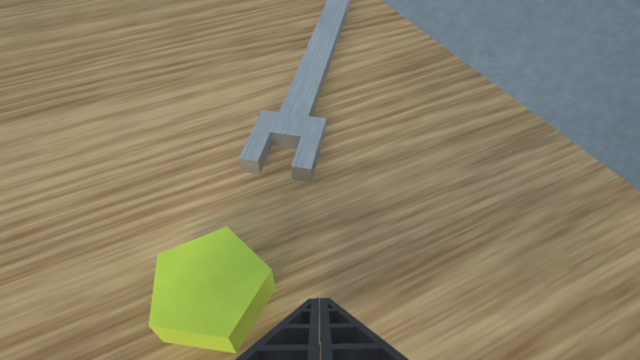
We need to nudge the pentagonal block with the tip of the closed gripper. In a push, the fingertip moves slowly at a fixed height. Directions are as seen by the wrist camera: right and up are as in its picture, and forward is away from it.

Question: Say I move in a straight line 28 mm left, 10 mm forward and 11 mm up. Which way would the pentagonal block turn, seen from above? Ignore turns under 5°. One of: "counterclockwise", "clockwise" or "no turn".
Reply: counterclockwise

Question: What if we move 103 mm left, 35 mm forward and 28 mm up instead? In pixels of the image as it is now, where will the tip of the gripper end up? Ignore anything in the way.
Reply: (109, 232)
